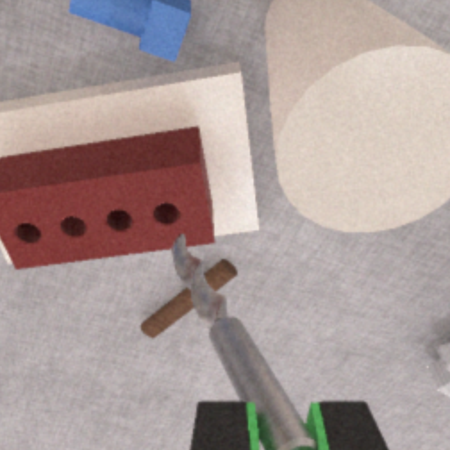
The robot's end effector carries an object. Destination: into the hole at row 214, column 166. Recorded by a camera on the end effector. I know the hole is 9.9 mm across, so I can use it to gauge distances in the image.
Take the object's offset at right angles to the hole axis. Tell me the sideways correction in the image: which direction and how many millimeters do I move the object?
Left, 4.7 mm
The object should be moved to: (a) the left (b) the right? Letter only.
a
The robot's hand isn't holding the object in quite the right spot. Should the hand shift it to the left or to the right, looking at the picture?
It should shift it to the left.
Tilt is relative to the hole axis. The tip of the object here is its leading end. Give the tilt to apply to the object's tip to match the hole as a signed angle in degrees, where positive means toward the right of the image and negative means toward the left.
+13°
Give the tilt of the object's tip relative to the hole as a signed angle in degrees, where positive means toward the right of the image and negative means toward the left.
-13°
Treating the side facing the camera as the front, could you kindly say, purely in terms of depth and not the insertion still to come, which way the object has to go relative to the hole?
Toward the back
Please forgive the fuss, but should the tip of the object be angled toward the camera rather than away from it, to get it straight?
Yes
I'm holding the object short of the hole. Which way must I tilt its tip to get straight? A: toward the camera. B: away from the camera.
A
